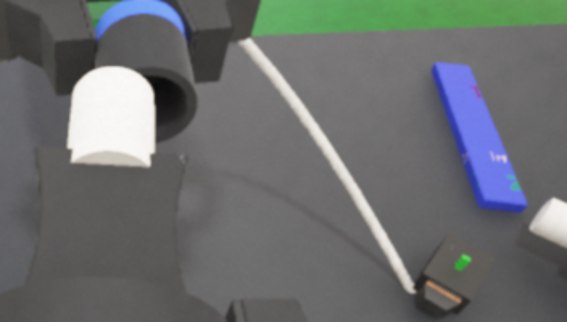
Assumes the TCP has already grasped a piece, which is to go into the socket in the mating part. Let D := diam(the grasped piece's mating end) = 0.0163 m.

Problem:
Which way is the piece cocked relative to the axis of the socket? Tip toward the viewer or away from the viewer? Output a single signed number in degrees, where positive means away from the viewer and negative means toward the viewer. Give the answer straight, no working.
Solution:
-3.4

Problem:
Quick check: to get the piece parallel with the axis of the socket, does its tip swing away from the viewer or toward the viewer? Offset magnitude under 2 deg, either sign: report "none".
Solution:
away

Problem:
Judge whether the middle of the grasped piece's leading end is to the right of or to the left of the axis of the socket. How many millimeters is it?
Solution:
7 mm left

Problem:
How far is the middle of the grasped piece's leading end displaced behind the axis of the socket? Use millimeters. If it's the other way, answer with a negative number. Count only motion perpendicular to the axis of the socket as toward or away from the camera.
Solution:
-6

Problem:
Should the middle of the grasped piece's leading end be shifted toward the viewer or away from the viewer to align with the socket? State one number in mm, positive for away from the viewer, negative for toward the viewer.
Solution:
+6

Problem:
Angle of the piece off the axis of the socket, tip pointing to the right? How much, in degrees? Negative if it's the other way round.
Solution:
+4.2

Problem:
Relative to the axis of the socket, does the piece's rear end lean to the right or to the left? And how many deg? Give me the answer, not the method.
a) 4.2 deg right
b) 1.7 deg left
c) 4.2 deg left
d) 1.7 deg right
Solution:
c

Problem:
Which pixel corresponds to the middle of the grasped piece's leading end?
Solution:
[113, 97]

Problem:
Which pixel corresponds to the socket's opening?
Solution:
[146, 108]

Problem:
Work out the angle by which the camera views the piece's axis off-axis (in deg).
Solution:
43.4

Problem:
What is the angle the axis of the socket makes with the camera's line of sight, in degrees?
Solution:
41.1

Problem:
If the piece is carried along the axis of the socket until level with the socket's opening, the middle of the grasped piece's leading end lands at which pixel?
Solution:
[112, 89]
